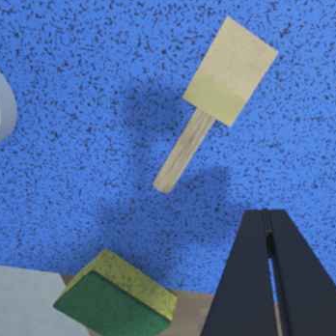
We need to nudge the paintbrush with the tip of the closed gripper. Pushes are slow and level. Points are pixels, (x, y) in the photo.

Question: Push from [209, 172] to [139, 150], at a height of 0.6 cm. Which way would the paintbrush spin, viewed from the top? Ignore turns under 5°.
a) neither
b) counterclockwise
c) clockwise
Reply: c
